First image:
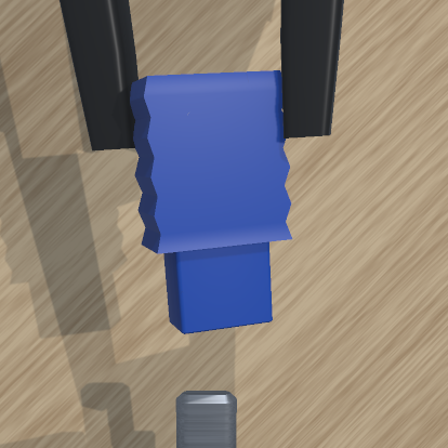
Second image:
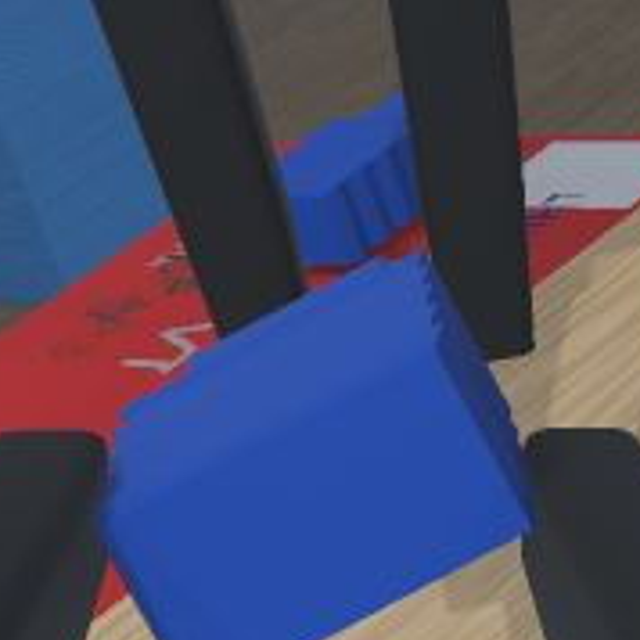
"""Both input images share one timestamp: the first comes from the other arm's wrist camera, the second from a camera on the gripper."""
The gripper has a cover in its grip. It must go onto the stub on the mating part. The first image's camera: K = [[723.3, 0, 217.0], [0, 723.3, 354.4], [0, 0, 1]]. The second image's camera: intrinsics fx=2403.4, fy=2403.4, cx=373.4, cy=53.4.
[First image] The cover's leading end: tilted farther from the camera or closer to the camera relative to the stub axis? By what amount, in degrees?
1 degree farther

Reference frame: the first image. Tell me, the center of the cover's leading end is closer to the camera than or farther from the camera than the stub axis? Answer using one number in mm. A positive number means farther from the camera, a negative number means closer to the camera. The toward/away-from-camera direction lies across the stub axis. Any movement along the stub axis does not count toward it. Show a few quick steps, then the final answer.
The first image: leading end at (220,322), stub at (206,392)
The second image: leading end at (315,363), stub at (386,435)
Let g be the gap along the axis, d the offset away from the first image's camera, and s the offset to the right in the first image
s ≈ 2.8 mm
In the first image it looks 13.4 mm out along the axis: 0.95 g + 0.32 d = 13.4
In the second image it looks -4.9 mm out along the axis: 0.29 g + 0.92 d + 0.28 s = -4.9
Solving: g = 18.1 mm, d = -11.9 mm
Answer: -11.9

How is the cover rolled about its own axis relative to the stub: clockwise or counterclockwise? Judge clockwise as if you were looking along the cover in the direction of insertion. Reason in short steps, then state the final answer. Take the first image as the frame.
Across its leading end, its midline runs from (175,328) to (263,316)
Matched to the stub, that would run from (173,325) to (266,319)
So it's rolled about 17° counterclockwise
Answer: Counterclockwise

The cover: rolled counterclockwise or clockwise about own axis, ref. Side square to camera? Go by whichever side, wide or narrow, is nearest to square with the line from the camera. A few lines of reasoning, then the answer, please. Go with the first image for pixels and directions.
Across its leading end, its midline runs from (175,328) to (263,316)
Square to the camera, that would run from (173,325) to (266,319)
So it's rolled about 17° counterclockwise
Answer: Counterclockwise

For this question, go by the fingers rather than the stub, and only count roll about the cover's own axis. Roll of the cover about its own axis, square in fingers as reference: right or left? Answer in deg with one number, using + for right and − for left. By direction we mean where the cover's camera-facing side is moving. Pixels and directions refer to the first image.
28

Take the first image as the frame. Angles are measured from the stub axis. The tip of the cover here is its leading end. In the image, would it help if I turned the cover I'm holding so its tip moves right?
No

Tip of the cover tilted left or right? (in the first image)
Right
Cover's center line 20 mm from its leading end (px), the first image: (213,216)
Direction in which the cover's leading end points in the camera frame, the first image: [0.06, 0.96, 0.29]
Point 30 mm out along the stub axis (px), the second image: (373,551)
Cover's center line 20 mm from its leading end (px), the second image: (315,428)
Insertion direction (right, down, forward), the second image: [0.04, -0.13, 0.99]
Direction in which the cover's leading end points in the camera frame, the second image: [-0.02, -0.10, 0.99]
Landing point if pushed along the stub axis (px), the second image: (328,308)
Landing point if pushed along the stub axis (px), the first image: (219,412)

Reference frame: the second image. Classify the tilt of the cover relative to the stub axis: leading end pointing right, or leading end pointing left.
Left

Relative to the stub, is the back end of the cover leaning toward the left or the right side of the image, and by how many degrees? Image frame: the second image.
Toward the right side, 3 degrees
